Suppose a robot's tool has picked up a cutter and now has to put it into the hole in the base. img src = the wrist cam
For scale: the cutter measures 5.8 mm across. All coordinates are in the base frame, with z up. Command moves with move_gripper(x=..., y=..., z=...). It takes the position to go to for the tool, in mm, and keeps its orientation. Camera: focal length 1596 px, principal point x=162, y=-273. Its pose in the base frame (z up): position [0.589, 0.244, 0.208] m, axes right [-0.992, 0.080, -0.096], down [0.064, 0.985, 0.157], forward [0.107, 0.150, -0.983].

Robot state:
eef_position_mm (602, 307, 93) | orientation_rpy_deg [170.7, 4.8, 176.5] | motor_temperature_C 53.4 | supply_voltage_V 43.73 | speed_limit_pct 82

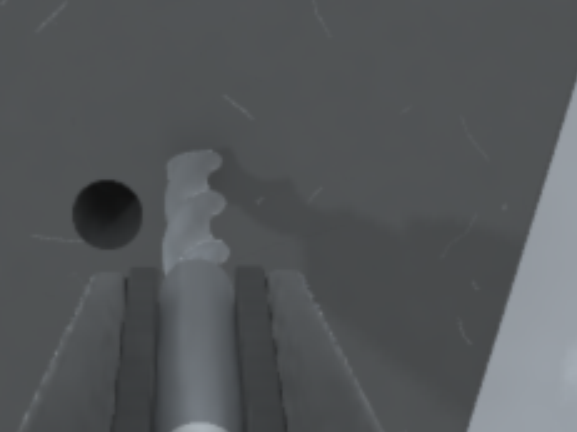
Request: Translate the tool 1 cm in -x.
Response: move_gripper(x=592, y=307, z=93)

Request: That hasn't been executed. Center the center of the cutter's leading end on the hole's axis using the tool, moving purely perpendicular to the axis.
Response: move_gripper(x=612, y=312, z=94)

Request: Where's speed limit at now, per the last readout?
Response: 82%
